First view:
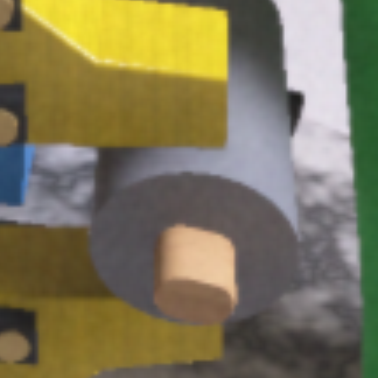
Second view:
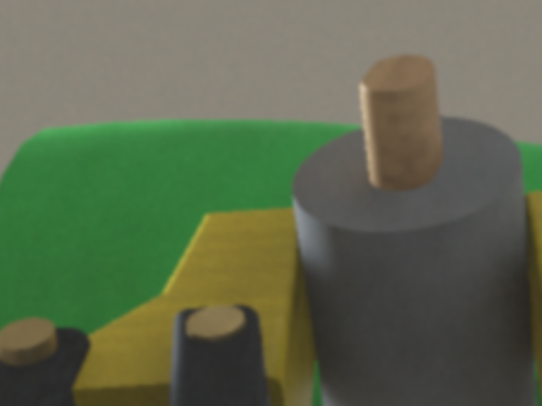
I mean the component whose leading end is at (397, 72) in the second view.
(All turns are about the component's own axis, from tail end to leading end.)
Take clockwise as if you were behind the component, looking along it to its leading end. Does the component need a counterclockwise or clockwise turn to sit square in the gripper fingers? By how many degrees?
Clockwise, 16°
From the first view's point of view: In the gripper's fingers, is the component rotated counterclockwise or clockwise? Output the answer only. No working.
Clockwise
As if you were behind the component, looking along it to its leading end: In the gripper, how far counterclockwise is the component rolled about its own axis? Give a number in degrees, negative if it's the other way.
16
